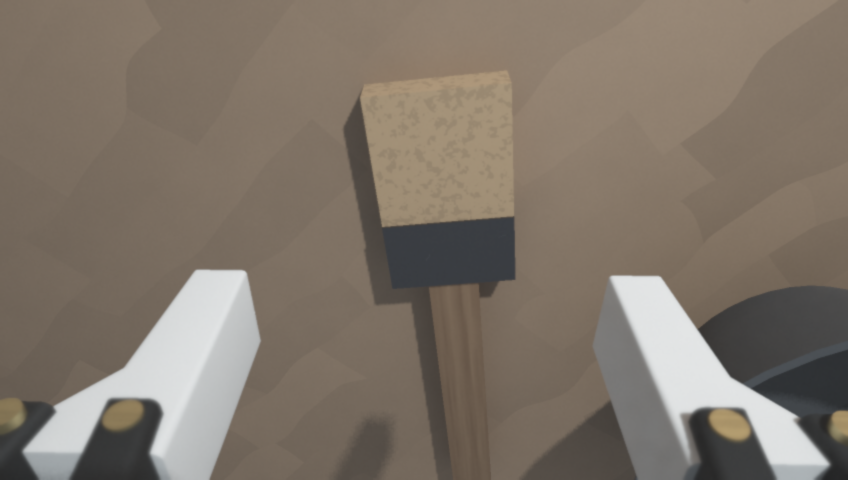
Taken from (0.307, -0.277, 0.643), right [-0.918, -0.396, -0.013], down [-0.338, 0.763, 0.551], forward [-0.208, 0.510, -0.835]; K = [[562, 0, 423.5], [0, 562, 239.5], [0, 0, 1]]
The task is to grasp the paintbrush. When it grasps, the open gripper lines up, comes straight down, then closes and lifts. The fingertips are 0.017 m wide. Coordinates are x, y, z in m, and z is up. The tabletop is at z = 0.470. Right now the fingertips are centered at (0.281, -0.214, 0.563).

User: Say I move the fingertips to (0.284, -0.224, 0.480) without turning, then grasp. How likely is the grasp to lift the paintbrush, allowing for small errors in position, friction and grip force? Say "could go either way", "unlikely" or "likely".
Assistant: could go either way
